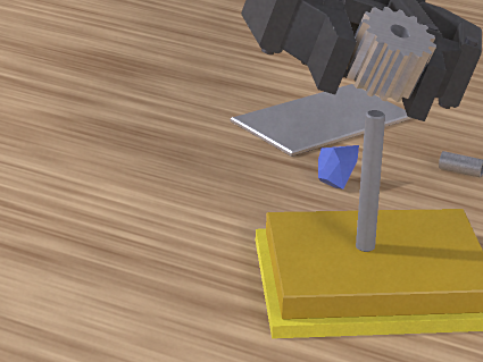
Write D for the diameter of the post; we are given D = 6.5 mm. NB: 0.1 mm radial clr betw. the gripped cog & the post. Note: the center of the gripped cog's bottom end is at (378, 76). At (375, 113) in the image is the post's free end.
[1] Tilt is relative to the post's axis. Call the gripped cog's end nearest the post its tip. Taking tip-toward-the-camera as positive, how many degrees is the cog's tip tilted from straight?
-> -13 degrees
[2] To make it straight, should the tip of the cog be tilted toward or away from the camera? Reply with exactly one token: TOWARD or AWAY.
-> TOWARD
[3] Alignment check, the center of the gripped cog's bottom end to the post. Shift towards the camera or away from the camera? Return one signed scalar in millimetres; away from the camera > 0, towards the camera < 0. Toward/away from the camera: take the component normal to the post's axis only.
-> 0.0
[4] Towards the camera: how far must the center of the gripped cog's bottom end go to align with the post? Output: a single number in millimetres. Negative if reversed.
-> 0.0
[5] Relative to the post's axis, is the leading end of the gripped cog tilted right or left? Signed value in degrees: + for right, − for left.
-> -18
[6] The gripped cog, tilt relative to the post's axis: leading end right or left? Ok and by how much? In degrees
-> left, 18°
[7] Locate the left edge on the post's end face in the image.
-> (367, 112)
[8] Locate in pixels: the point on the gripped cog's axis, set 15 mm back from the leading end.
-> (395, 40)
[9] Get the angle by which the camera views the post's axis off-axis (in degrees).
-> 66°
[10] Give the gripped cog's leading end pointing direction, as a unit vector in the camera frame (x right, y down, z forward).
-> [-0.37, 0.80, 0.48]
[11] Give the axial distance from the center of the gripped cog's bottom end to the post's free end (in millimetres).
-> 13.1 mm
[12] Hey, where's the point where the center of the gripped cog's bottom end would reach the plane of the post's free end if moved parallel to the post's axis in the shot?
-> (375, 113)
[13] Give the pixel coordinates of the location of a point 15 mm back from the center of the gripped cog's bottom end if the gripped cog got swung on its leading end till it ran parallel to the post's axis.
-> (381, 32)
